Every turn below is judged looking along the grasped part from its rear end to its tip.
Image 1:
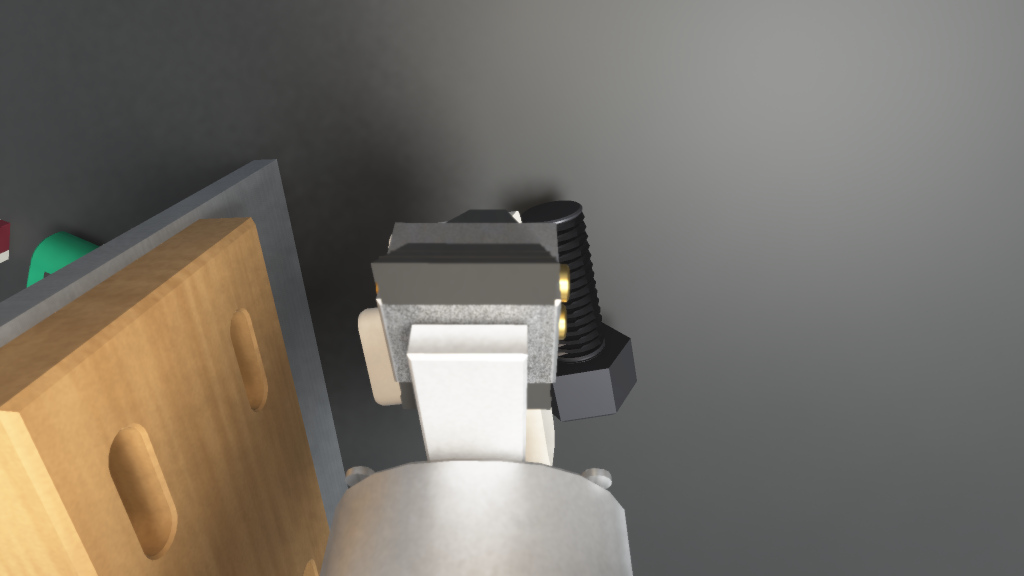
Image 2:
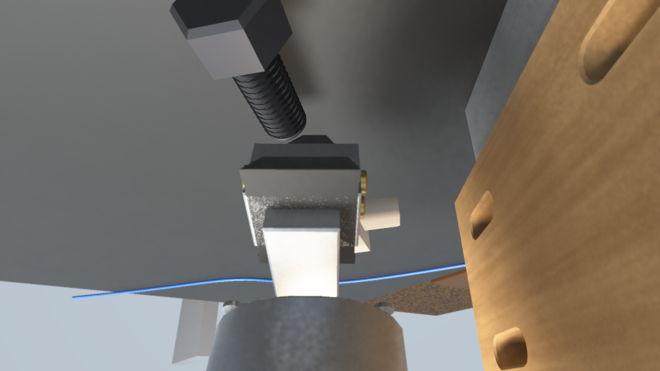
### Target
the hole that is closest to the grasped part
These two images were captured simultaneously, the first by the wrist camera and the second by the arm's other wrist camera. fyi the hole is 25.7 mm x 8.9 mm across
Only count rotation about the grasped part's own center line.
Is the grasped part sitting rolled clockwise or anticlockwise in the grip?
clockwise
